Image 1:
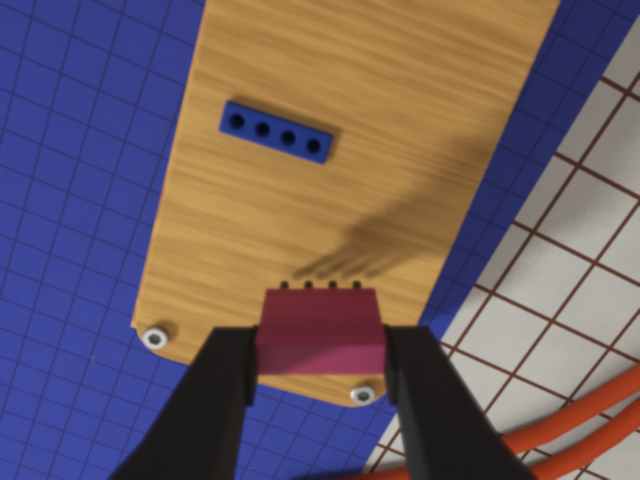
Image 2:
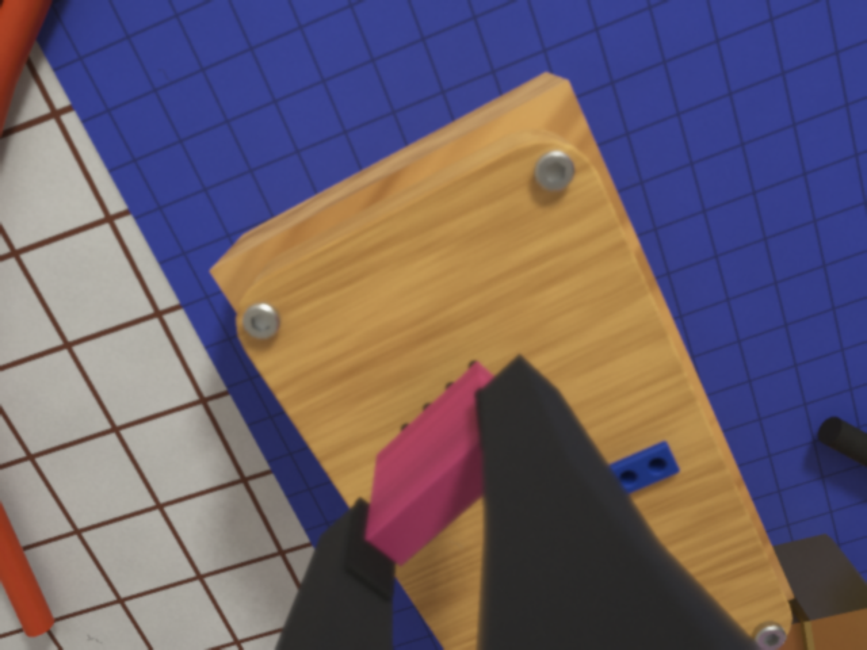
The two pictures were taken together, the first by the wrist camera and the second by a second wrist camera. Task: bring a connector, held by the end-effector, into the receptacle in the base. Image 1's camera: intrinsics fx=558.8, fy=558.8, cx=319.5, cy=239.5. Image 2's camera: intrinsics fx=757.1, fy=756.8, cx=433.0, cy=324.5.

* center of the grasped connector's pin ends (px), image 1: (320, 284)
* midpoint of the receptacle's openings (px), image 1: (276, 133)
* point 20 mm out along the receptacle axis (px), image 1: (266, 157)
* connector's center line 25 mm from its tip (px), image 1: (320, 349)
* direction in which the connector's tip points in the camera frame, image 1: [0.00, -0.36, 0.93]
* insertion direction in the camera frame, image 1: [0.00, -0.36, 0.93]
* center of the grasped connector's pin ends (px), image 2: (440, 397)
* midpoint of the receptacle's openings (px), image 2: (614, 485)
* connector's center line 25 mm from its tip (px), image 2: (442, 487)
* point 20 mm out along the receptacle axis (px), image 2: (646, 564)
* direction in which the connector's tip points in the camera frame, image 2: [0.00, -0.36, 0.93]
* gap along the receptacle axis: 0.1 mm
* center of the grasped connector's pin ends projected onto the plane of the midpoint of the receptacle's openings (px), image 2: (440, 397)
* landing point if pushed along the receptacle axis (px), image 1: (320, 284)
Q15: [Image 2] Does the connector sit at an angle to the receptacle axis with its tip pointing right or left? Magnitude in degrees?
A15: 0°
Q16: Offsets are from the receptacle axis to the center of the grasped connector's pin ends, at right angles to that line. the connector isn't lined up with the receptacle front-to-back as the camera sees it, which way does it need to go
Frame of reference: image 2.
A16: back, away from the camera
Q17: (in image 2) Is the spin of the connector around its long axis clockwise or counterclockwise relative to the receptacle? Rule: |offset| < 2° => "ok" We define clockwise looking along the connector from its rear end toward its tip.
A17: counterclockwise
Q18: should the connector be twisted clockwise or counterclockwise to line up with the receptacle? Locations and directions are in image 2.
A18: clockwise
